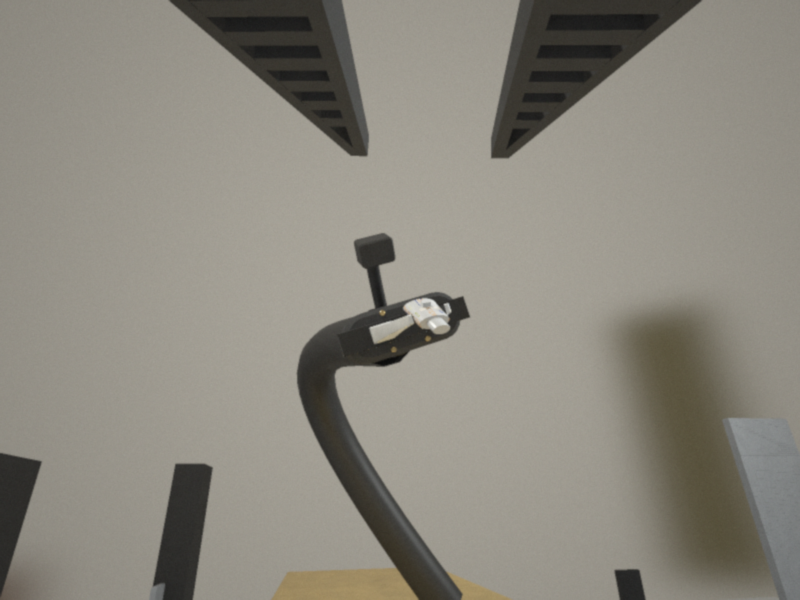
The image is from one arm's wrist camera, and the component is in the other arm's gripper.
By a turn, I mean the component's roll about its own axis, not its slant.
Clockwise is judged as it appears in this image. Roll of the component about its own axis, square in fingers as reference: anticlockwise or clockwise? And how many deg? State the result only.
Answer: Clockwise, 9°

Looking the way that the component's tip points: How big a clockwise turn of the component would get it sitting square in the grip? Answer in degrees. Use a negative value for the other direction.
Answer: 9

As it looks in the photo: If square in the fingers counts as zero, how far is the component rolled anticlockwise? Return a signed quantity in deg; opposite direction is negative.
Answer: -9
